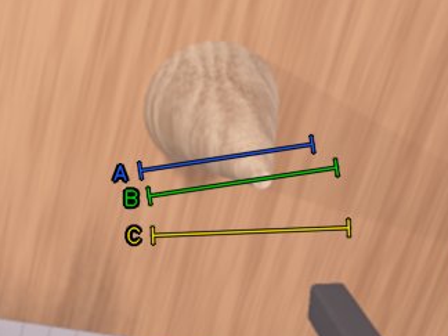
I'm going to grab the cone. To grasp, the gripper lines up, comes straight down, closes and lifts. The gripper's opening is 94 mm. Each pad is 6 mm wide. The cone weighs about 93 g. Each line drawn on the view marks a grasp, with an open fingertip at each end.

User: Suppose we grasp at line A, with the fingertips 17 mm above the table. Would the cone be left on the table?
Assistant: Yes
